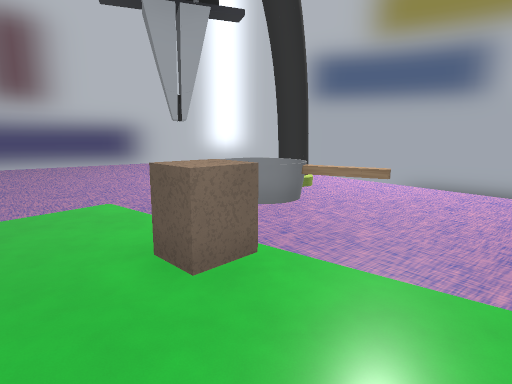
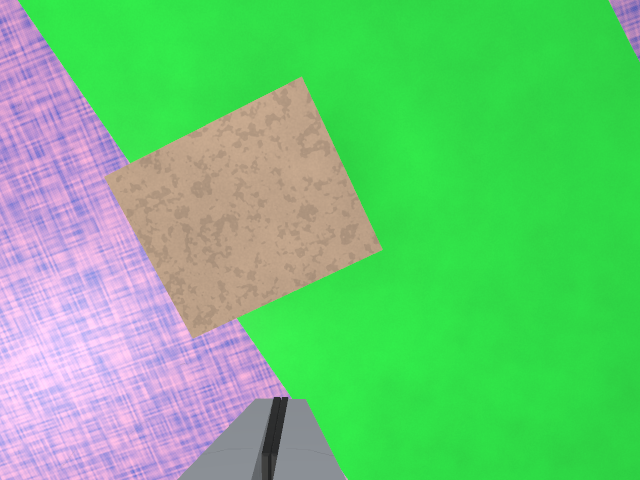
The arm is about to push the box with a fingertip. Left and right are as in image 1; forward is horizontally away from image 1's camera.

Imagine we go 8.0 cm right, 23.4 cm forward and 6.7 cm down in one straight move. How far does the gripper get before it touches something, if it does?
All the way
